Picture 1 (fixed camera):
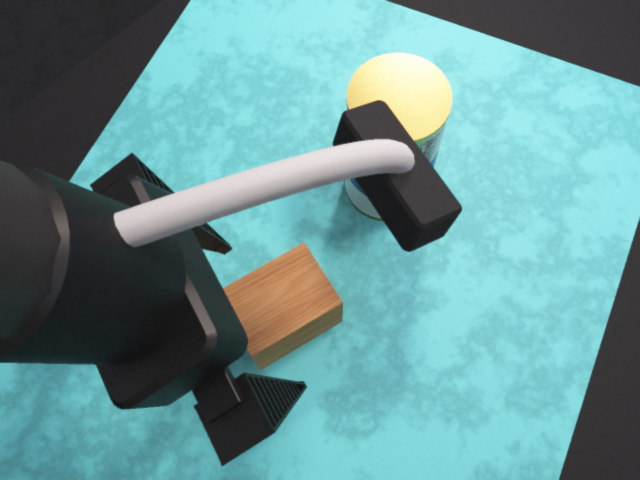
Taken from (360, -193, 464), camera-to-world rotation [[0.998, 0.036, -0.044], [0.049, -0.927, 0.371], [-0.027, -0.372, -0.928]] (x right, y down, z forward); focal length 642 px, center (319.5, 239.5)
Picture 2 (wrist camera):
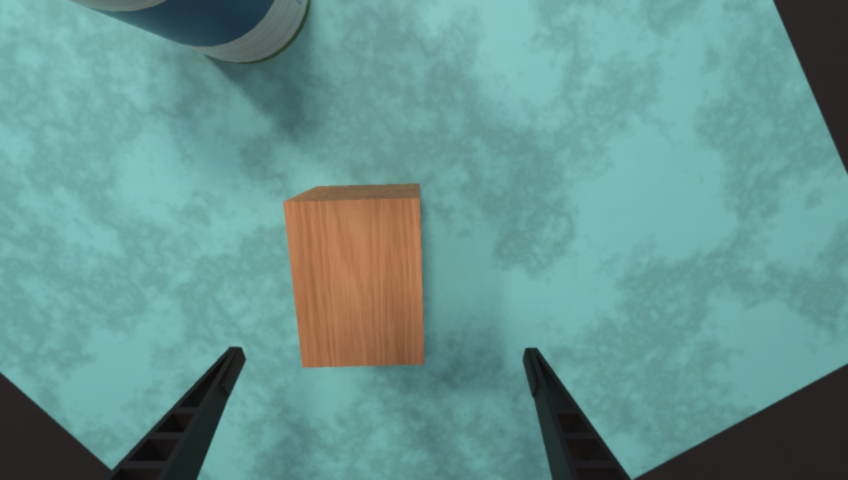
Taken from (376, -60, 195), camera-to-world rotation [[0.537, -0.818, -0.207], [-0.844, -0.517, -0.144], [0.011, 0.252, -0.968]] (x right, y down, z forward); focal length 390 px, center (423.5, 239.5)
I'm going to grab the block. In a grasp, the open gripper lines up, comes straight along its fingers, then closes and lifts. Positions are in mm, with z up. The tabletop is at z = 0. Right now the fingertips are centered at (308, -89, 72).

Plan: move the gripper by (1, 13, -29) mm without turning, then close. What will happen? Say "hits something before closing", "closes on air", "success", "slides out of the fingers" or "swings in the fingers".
success
